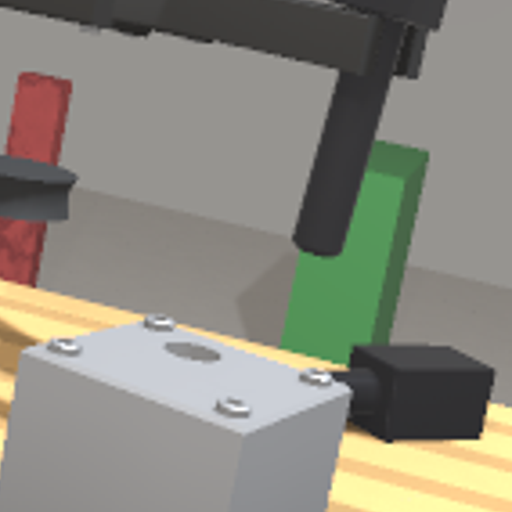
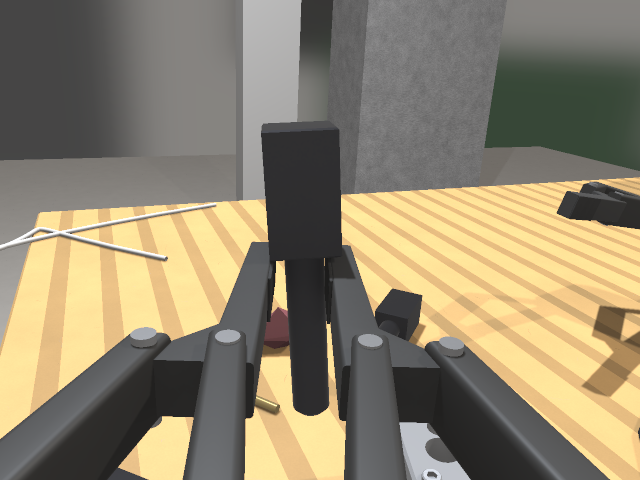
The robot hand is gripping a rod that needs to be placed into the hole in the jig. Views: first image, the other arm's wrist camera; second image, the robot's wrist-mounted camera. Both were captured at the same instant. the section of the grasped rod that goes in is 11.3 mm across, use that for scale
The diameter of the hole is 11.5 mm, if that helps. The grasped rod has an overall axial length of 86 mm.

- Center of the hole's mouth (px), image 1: (192, 351)
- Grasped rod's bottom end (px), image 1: (314, 252)
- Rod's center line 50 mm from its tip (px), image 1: (379, 26)
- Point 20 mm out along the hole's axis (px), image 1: (212, 250)
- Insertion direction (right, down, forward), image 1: [-0.19, 0.97, 0.14]
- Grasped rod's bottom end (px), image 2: (311, 407)
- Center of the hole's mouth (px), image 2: (442, 449)
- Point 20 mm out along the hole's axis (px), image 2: (451, 398)
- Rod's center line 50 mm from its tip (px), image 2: (304, 255)
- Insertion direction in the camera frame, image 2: [-0.05, 0.94, 0.34]
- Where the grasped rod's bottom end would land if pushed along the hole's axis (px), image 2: (309, 450)
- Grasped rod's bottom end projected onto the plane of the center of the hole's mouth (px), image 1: (299, 325)
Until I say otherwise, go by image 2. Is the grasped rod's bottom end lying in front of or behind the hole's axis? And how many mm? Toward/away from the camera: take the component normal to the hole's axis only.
In front, 10.0 mm
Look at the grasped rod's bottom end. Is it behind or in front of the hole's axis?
In front
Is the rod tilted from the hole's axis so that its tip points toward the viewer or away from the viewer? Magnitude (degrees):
Toward, 1 degree
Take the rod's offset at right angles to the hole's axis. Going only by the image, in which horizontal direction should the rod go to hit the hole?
Rightward
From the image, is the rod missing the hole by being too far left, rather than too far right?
Yes
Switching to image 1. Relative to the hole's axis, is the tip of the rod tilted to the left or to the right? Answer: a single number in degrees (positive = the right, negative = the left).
-4
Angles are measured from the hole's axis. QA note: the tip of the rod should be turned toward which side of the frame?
Right
